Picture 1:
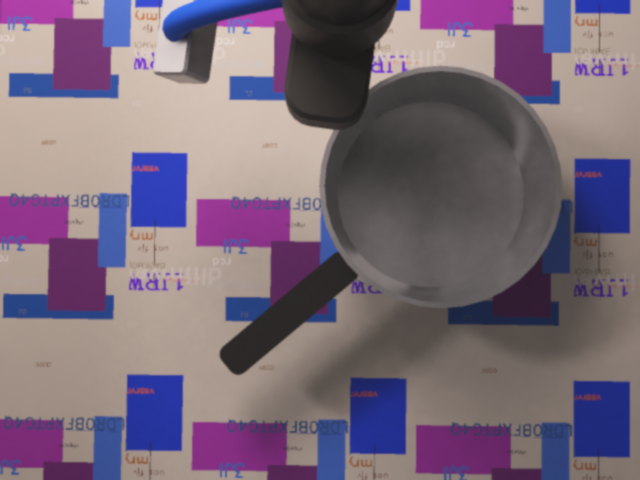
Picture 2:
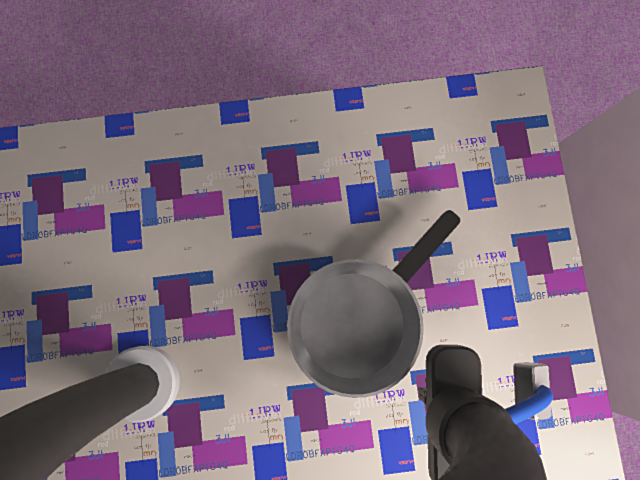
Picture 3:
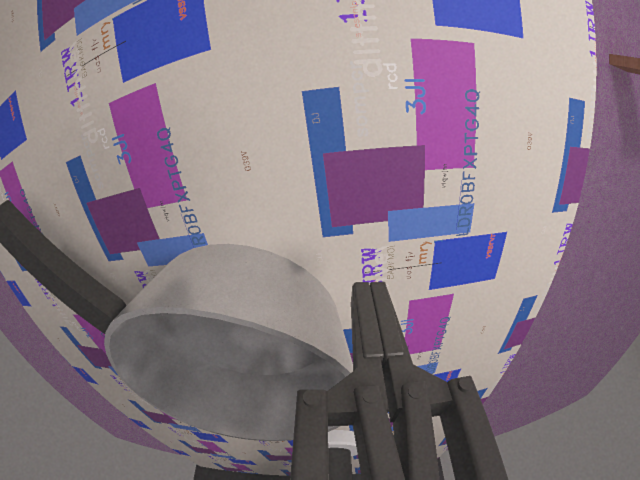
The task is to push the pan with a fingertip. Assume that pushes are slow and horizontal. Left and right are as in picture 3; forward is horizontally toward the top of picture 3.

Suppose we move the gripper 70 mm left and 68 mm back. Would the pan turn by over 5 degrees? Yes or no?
No

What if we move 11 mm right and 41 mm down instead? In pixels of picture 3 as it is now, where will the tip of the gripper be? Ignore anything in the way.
[377, 239]

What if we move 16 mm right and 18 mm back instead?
[397, 323]

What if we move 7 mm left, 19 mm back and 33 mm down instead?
[342, 279]
